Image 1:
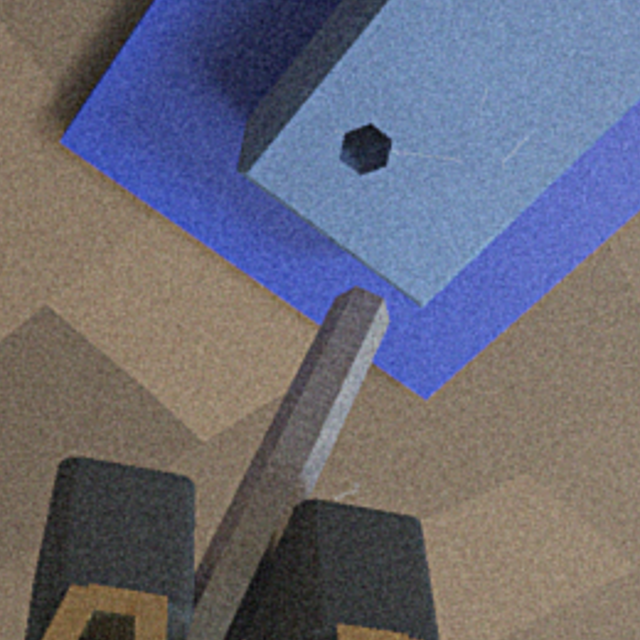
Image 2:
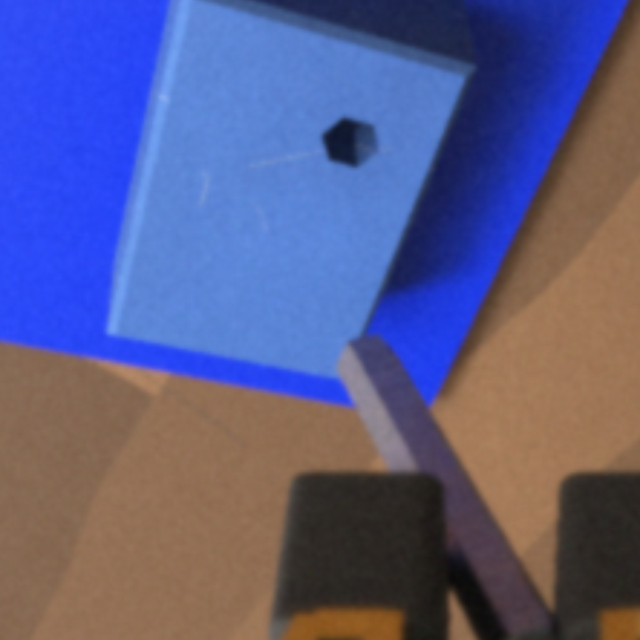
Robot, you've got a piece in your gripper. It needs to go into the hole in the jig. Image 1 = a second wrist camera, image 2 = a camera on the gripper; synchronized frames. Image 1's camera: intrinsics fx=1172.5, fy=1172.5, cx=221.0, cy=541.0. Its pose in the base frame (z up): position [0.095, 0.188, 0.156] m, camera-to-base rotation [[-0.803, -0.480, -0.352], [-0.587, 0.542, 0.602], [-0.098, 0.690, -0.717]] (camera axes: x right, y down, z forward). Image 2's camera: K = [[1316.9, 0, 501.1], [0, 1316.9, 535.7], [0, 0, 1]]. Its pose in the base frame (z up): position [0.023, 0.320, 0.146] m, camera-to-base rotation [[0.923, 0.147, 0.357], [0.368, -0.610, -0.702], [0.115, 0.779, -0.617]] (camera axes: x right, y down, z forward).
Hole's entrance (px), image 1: [365, 149]
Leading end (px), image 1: [363, 307]
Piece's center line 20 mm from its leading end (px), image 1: [295, 447]
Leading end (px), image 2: [365, 359]
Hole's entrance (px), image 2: [350, 142]
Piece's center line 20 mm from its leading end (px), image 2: [428, 471]
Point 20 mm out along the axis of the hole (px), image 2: [359, 259]
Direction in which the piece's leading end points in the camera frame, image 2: [-0.34, -0.57, 0.74]
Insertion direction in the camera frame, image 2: [-0.11, -0.78, 0.62]
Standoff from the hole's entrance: 34.8 mm
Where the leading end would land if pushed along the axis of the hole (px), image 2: [349, 142]
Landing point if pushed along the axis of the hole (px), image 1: [366, 151]
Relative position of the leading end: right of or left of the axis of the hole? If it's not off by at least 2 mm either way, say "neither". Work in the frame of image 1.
neither
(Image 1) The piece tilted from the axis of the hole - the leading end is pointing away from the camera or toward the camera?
Toward
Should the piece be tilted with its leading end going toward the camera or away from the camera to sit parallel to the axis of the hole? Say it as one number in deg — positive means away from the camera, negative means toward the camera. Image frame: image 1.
+9
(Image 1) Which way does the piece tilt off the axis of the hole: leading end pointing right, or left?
Right
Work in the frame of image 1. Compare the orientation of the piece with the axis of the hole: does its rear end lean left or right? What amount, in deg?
17° left
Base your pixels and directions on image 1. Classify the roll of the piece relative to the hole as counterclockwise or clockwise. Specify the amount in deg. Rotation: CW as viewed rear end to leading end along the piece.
22° counterclockwise
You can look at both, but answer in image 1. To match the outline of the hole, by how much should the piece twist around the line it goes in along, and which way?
Clockwise, 22°.
